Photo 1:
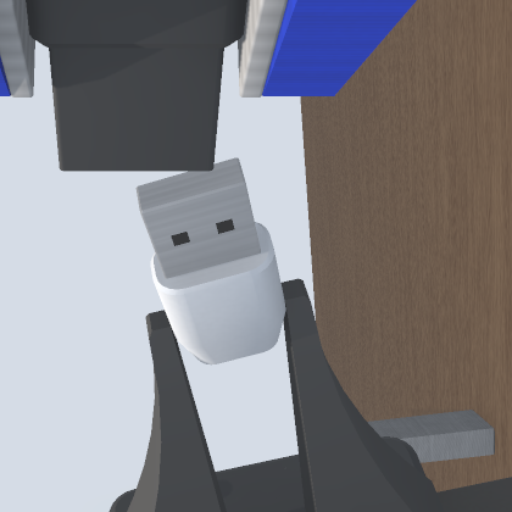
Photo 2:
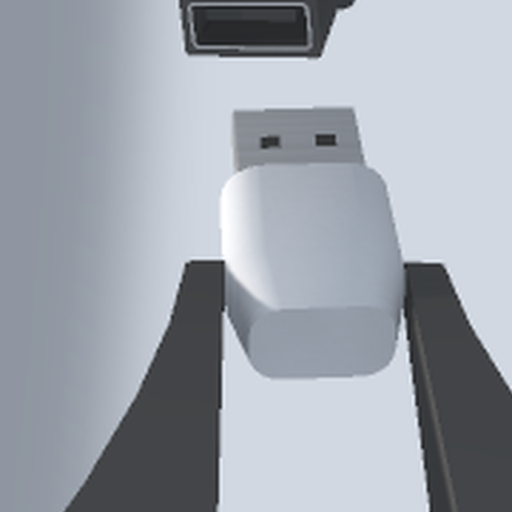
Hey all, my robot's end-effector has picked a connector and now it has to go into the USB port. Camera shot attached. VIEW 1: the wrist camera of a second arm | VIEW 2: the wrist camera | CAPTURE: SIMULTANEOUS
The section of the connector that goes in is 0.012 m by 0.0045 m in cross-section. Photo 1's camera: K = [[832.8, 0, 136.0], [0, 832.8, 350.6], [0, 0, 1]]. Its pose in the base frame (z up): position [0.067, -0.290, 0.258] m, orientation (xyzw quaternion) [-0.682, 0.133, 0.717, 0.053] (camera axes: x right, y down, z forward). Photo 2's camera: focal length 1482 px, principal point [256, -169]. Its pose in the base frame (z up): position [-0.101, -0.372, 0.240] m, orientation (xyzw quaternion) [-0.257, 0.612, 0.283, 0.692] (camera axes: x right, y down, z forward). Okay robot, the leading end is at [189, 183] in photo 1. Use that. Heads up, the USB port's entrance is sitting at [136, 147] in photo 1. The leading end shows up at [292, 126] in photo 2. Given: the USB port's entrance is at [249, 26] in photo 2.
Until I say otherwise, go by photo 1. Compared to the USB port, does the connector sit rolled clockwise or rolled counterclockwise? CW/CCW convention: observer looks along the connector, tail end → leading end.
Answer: clockwise

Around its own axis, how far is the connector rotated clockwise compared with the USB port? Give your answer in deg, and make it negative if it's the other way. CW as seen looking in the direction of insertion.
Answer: 6

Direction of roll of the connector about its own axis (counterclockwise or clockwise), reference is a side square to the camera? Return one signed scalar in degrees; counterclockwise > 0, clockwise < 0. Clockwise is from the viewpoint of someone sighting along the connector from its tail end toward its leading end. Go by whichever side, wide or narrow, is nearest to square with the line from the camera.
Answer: 3

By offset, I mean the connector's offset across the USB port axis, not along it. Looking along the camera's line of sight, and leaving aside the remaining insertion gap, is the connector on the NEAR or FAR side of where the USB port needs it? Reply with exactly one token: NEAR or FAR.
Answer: FAR

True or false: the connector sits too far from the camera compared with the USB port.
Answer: True

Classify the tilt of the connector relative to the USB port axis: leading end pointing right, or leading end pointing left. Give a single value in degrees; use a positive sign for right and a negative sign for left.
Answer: -15

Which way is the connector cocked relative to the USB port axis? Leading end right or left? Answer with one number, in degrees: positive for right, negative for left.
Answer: -15

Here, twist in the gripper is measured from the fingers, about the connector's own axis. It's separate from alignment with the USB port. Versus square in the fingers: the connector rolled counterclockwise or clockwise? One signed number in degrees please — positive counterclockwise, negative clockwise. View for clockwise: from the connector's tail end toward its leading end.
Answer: 0

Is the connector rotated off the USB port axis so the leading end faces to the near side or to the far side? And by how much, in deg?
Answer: near side, 5°
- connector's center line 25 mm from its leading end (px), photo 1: [228, 316]
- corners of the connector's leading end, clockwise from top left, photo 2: [232, 108], [354, 105], [352, 143], [232, 147]
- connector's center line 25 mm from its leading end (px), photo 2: [316, 301]
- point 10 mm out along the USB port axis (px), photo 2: [227, 73]
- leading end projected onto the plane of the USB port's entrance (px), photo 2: [310, 79]
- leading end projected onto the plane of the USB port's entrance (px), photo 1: [193, 111]
